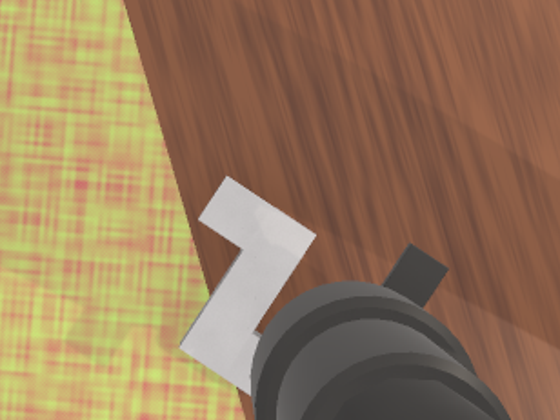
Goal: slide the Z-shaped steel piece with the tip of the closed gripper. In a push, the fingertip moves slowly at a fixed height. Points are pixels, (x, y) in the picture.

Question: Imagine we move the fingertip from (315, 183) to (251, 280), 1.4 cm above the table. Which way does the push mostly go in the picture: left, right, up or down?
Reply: down

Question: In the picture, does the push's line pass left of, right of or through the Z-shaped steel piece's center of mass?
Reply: Through it

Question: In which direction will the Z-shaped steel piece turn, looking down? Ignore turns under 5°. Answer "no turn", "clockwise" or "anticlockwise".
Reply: no turn
